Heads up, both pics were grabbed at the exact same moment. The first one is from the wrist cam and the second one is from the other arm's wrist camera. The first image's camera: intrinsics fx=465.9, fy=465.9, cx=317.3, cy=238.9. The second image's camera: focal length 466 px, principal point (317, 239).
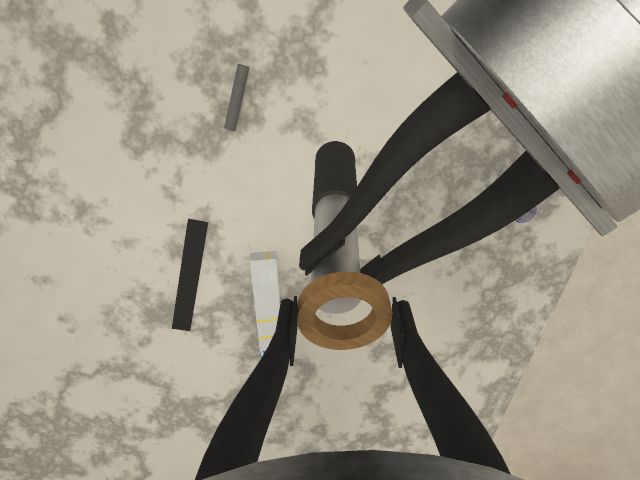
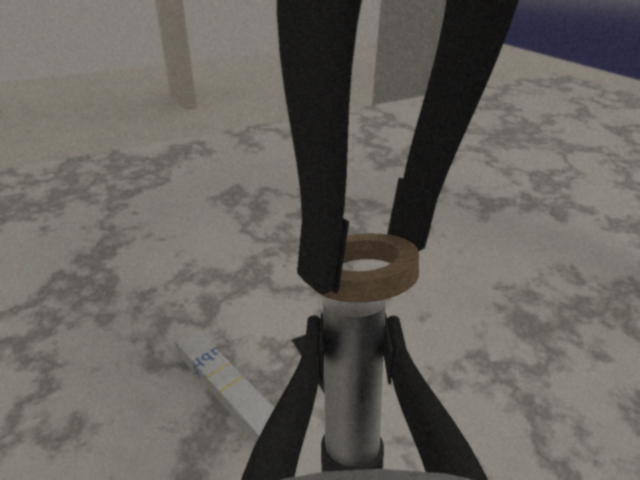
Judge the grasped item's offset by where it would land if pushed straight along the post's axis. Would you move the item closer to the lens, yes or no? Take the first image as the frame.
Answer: No
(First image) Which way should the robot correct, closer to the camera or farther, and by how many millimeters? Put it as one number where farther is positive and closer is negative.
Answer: +5.8 mm
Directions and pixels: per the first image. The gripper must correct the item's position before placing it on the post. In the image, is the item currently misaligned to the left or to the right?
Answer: To the right
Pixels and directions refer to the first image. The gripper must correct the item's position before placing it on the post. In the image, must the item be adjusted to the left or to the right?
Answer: To the left
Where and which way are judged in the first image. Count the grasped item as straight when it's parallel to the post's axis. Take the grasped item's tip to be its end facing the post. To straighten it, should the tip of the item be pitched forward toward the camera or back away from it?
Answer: The tip should be pitched back away from the camera.
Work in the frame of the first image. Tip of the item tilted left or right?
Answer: Left
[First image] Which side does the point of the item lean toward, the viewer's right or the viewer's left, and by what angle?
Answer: The viewer's left, 4°
